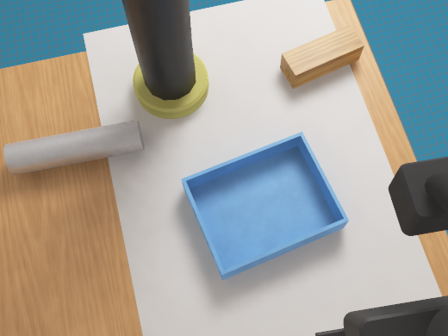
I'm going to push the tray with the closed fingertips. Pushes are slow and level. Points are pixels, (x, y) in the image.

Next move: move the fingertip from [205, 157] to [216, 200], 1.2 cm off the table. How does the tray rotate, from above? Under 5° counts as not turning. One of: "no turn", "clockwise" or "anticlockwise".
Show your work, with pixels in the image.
In the image, it goes mostly down.
The center of mass is at [263, 205].
The push's line passes left of the center of mass.
Pushing down, left of the center of mass, turns it counterclockwise.
Answer: anticlockwise
